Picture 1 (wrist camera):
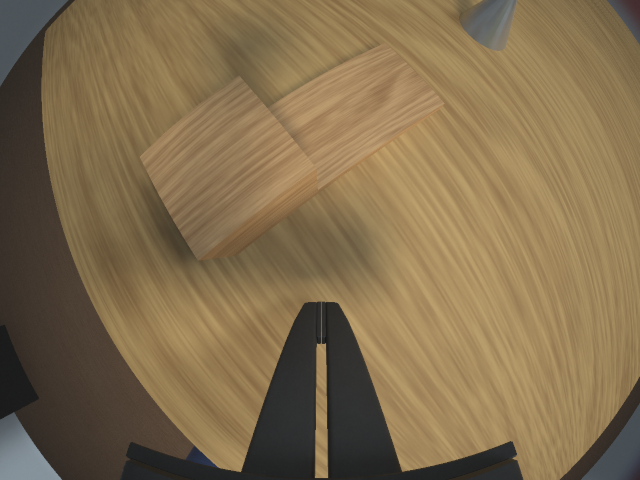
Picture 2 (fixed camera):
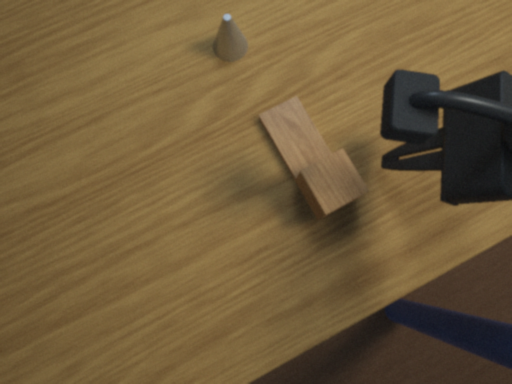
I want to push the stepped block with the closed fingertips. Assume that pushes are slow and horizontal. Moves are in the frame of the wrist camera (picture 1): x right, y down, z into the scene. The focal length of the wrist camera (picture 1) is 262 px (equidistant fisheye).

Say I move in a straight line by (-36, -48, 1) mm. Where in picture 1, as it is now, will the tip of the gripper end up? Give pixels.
(248, 206)

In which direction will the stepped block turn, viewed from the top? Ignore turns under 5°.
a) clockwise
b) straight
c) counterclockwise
a
